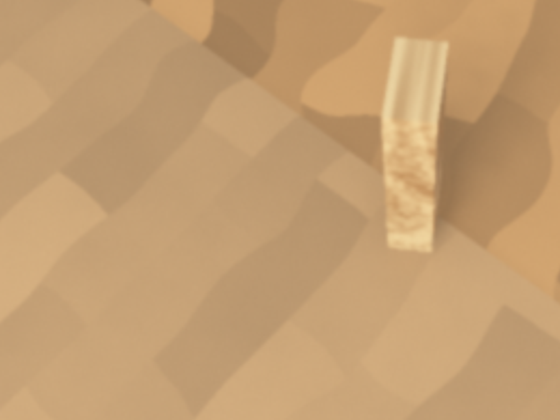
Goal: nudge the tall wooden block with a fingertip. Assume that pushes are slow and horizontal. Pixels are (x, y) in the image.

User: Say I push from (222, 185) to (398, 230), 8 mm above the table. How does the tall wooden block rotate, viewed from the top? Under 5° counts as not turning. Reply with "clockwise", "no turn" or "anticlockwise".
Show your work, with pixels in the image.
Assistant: In the image, it goes mostly right.
The center of mass is at (415, 155). Projected to the push's height, it's at (414, 201).
The push's line passes below the center of mass.
Pushing right, below the center of mass, turns it counterclockwise.
Answer: anticlockwise
